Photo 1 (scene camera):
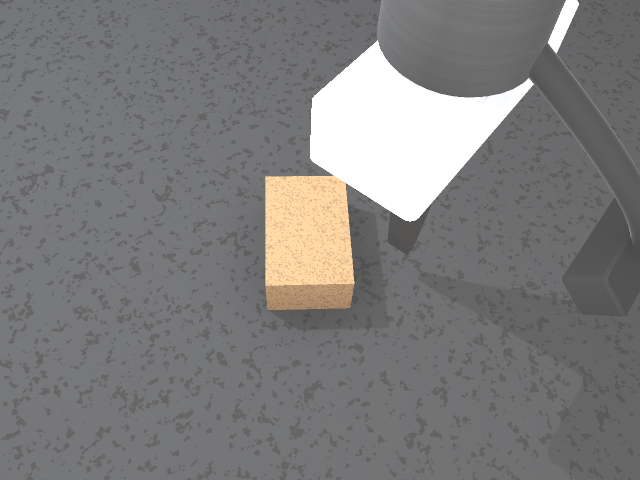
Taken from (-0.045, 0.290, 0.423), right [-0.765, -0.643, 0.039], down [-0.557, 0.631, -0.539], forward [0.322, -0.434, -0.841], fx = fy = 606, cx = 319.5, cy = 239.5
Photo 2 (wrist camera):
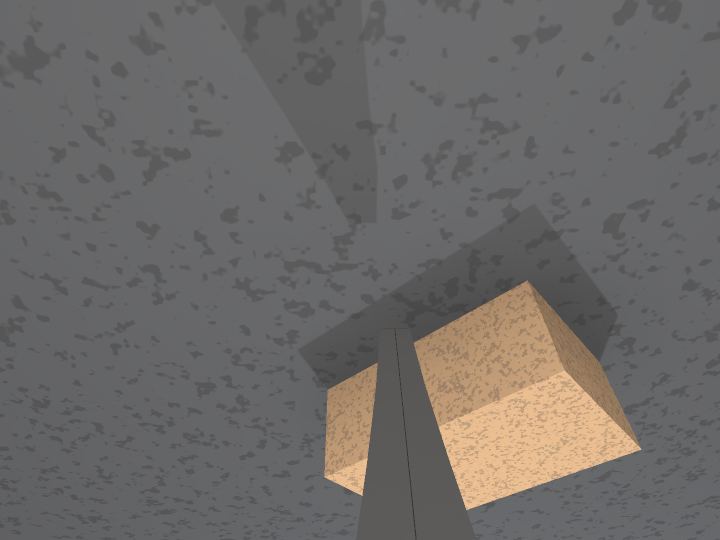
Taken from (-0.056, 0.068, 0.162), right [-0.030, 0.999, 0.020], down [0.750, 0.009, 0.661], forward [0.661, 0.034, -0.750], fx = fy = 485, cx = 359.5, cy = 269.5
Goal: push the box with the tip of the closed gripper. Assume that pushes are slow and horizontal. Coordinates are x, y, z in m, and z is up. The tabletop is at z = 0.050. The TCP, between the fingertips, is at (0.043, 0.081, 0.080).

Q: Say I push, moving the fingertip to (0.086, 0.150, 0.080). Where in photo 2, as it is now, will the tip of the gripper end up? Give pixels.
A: (594, 431)

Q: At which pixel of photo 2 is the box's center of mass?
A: (469, 416)

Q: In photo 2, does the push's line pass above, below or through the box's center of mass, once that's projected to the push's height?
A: Above it

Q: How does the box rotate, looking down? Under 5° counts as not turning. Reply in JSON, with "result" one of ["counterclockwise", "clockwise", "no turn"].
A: {"result": "clockwise"}

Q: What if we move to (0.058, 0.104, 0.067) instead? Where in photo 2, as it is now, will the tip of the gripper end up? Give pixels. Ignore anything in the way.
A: (461, 343)

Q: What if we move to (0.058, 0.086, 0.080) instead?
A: (406, 379)

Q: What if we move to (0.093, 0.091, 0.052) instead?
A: (405, 372)

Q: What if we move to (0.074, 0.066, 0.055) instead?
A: (337, 347)

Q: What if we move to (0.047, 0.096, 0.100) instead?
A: (460, 423)
